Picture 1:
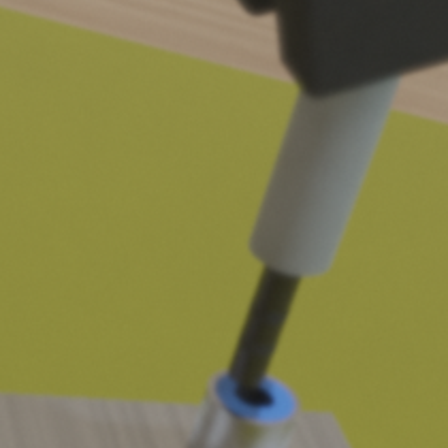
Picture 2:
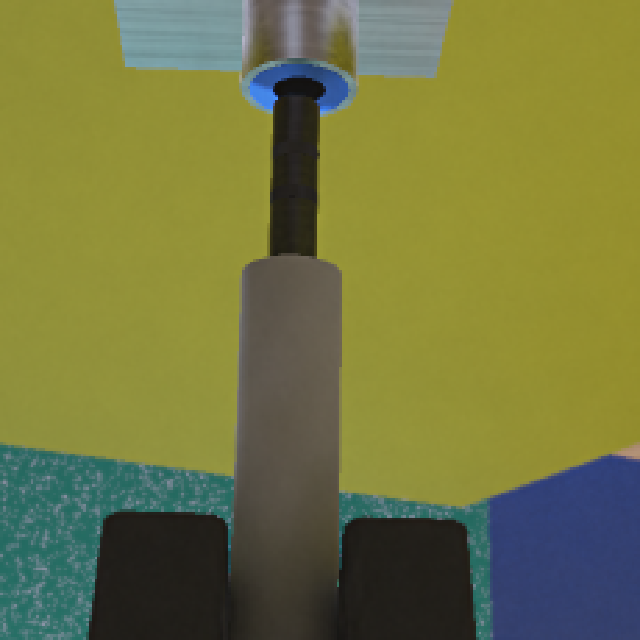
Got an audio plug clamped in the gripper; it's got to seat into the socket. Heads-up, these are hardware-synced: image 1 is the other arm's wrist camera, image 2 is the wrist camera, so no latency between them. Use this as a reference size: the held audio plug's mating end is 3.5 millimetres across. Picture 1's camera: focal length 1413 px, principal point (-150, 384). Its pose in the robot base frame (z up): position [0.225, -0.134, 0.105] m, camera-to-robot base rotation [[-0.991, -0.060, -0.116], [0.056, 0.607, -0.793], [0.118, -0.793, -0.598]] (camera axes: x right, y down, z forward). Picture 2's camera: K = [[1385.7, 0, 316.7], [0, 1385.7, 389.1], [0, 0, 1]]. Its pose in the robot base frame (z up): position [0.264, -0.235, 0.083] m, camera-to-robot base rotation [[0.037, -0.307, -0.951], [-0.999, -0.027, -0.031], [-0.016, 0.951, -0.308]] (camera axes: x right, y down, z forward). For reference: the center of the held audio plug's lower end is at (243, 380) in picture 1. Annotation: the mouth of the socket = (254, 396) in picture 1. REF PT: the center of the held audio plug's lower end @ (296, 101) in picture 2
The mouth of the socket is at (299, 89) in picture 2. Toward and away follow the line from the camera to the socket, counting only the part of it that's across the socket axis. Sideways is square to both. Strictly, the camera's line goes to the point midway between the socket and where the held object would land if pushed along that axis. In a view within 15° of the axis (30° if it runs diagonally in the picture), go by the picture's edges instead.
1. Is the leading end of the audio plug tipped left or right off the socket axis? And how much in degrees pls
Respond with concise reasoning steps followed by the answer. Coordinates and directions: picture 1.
Leading end at (243, 380)
20 mm back along its center line: (310, 193)
If it were straight, that would be at (310, 193)
The difference has a component of 0.2 px left
At about 12.2 px/mm, that's 0.2 / 12.2 = 0.0 mm
Its back end leans asin(0.0 / 20) = 0° that way
Answer: 0°
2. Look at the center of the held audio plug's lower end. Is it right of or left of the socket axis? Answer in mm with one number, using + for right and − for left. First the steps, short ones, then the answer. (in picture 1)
Leading end at (243, 380), socket at (254, 396)
Gap along the axis ≈ 1.9 mm
Pushed straight in, it lands at (238, 396)
Its miss has a component of 15.0 px left
Scale that way ≈ 10.98 px/mm
Offset = 15.0 / 10.98 = 1.4 mm
Answer: -1.4
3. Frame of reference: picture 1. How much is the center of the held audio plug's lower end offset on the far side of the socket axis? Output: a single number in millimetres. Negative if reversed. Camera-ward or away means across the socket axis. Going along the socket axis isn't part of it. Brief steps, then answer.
Picture 1: leading end at (243, 380), socket at (254, 396)
Picture 2: leading end at (296, 101), socket at (299, 89)
Let g be the gap along the axis, d the offset away from picture 1's camera, and s the offset to the right in picture 1
s ≈ -1.4 mm
In picture 1 it looks 1.1 mm out along the axis: 0.84 g + 0.55 d = 1.1
In picture 2 it looks -0.2 mm across the axis (right is positive): 0.88 d - 0.47 s = -0.2
Solving: g = 1.9 mm, d = -1.0 mm
Answer: -1.0
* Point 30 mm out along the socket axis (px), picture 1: (360, 107)
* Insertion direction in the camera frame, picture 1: [-0.12, 0.79, 0.60]
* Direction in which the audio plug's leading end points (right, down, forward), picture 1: [-0.12, 0.79, 0.60]
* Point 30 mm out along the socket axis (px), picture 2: (290, 472)
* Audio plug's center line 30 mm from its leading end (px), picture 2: (286, 494)
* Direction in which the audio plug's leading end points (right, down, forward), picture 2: [0.02, -0.95, 0.31]
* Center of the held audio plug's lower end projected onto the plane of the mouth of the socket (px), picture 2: (297, 78)
